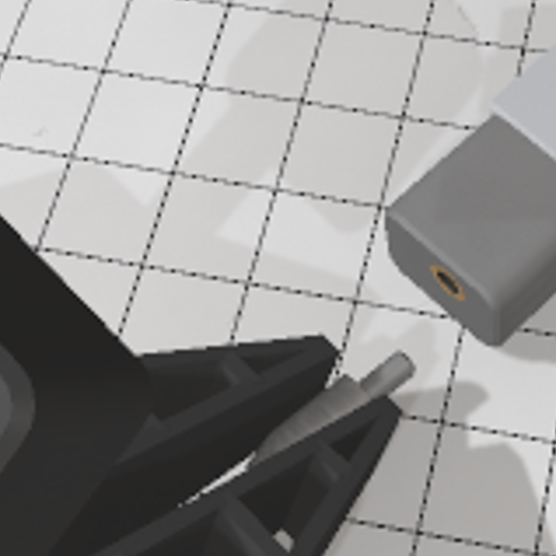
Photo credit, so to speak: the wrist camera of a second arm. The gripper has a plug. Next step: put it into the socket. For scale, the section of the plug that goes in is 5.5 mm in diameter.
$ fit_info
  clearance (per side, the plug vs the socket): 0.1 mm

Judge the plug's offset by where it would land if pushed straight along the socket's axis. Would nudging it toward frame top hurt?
No
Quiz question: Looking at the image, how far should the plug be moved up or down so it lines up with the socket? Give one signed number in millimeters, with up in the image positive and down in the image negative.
+5.7 mm
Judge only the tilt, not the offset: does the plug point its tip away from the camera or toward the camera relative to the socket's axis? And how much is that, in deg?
Unclear from this view: somewhere between 7.0° toward and 22.0° away. I'd look again from closer, or from another side.
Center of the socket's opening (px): [448, 282]
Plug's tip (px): [408, 360]
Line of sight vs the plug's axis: 77.5°
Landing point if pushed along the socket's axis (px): [463, 310]
